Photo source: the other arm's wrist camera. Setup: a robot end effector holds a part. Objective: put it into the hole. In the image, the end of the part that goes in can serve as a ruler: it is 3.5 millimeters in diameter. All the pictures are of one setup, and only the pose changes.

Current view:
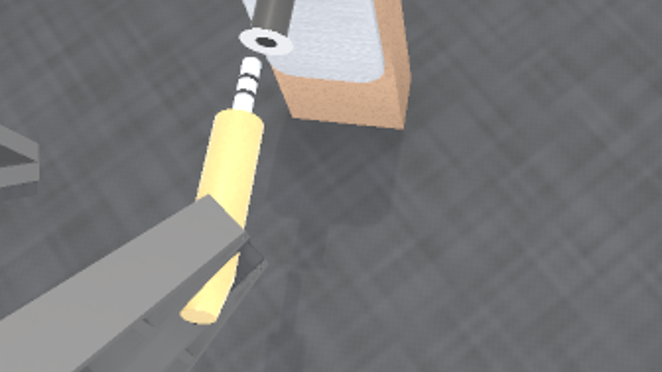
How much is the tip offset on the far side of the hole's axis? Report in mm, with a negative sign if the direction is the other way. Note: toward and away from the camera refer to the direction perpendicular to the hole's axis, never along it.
2.9
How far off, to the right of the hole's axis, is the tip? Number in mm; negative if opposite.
-1.7
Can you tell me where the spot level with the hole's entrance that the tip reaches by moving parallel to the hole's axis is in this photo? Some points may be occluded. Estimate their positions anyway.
(255, 46)

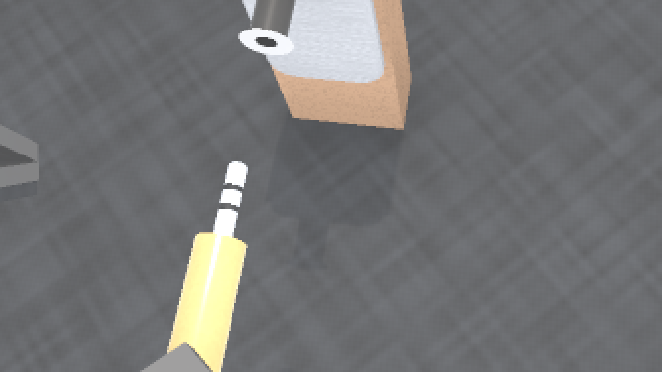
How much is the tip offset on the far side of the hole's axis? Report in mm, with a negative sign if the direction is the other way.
0.0
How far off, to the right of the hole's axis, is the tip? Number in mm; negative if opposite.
0.0
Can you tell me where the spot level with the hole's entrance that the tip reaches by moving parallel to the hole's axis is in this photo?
(266, 42)

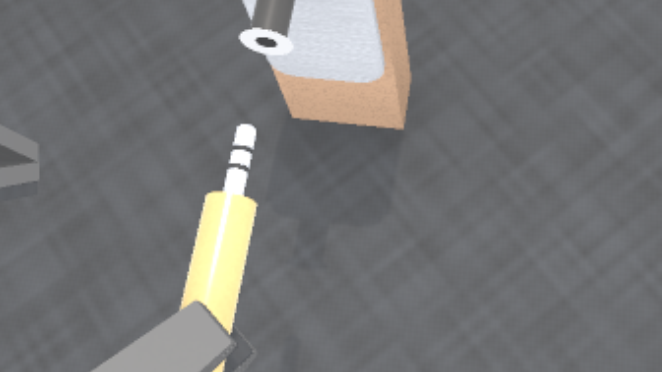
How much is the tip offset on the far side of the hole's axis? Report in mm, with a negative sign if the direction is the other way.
0.0
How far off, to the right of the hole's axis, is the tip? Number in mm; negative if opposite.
0.0
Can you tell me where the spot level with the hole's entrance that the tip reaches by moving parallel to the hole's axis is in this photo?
(266, 42)

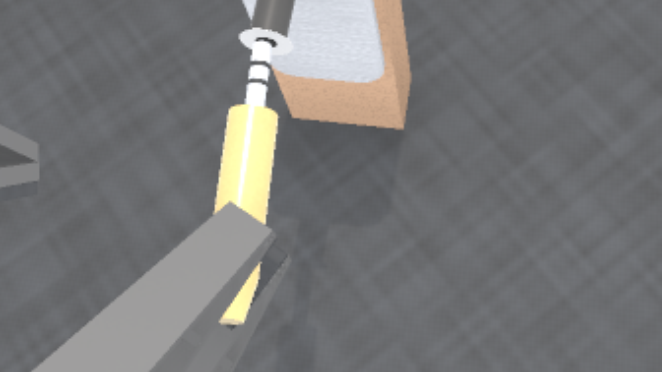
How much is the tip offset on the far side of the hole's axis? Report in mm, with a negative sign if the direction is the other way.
-1.4
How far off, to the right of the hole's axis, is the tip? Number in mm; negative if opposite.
-0.6
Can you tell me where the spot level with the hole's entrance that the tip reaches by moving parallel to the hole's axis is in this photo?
(264, 38)

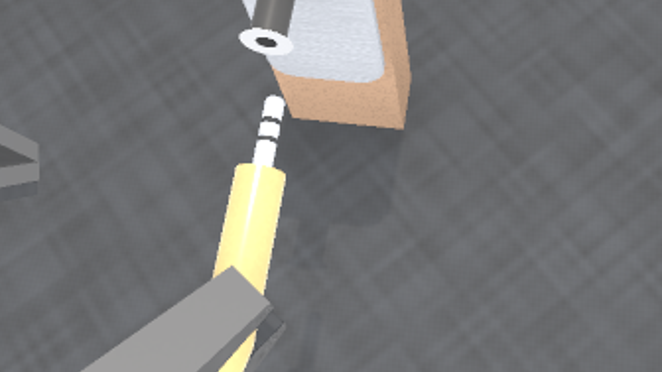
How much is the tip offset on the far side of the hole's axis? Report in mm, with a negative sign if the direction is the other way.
-1.2
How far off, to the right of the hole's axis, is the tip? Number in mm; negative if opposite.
3.9
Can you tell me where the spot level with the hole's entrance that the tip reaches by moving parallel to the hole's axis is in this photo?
(287, 43)

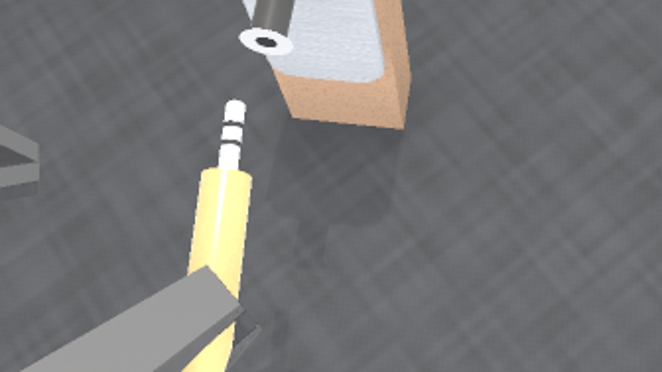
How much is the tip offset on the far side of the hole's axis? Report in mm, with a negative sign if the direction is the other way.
2.4
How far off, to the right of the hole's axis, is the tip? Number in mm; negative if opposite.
-2.9
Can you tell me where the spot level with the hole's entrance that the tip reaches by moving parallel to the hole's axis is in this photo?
(249, 44)

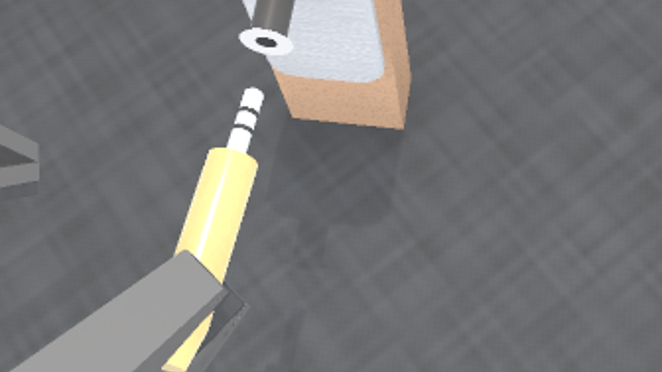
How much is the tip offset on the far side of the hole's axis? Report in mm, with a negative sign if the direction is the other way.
-0.3
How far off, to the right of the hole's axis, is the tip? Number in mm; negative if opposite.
0.0
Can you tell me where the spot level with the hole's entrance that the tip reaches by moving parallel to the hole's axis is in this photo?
(266, 41)

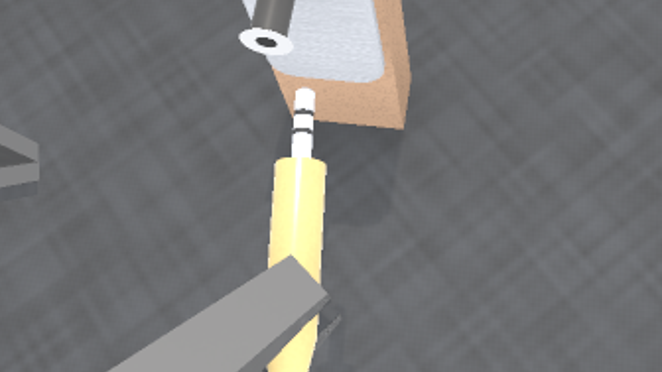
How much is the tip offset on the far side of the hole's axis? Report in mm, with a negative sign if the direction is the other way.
-2.5
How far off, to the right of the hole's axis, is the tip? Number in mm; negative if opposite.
8.8
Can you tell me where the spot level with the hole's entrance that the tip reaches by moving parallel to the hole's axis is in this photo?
(314, 46)
